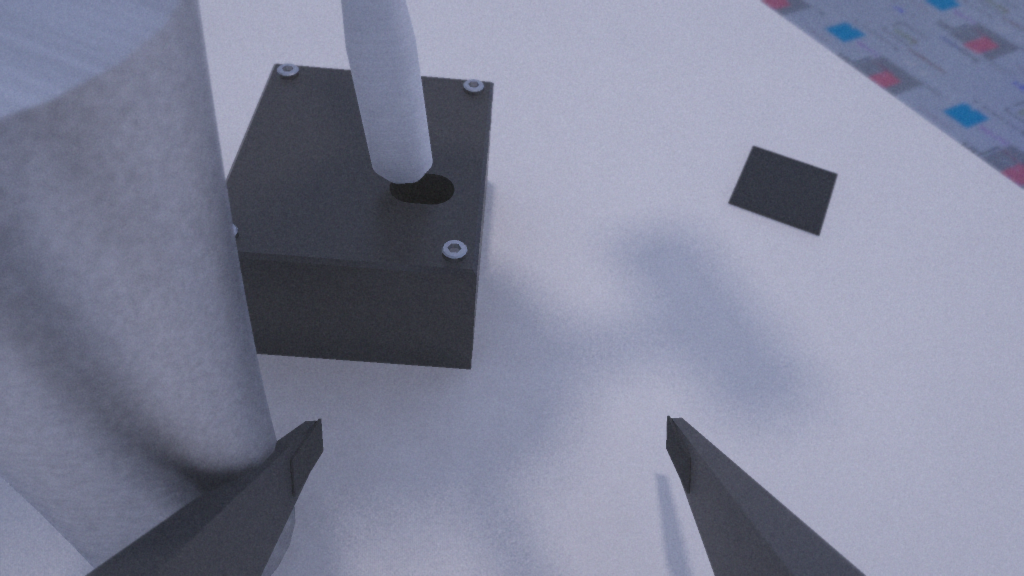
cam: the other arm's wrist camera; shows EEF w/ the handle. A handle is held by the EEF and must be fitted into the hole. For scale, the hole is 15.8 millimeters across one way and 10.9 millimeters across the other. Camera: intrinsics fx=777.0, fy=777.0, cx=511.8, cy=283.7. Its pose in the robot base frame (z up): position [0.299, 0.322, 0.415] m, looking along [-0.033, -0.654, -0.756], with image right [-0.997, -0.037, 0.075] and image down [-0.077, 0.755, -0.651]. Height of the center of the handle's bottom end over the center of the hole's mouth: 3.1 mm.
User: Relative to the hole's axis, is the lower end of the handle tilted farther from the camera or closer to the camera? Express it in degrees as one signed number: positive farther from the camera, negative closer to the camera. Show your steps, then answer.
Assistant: Lower end at (404, 174)
30 mm back along its center line: (386, 72)
If it were straight, that would be at (400, 67)
The difference has a component of 3.8 px closer to the camera
At about 2.76 px/mm, that's 3.8 / 2.76 = 1.4 mm
Its back end leans asin(1.4 / 30) = 3° that way, so its lower end points farther from the camera
So: 3
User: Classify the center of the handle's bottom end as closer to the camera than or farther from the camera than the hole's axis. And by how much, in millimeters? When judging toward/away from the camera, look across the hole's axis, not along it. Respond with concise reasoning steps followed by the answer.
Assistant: Lower end at (404, 174), hole at (422, 188)
Gap along the axis ≈ 3.1 mm
Pushed straight in, it lands at (405, 184)
Its miss has a component of 3.9 px farther from the camera
Scale that way ≈ 2.78 px/mm
Offset = 3.9 / 2.78 = 1.4 mm
So: farther, 1.4 mm
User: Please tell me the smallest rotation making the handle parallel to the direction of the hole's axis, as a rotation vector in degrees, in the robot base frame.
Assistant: [3, -5, 0]
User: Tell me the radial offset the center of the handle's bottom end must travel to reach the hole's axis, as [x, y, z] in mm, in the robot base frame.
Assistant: [-4.2, 0.8, 0.0]
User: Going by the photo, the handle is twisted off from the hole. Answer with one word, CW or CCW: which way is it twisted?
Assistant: CCW
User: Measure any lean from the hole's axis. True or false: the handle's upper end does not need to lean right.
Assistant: false
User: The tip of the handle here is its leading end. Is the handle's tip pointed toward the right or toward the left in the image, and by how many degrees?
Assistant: Toward the right, 6°
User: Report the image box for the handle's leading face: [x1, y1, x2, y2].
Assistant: [386, 166, 422, 183]
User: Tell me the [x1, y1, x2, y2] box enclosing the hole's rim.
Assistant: [389, 172, 454, 204]
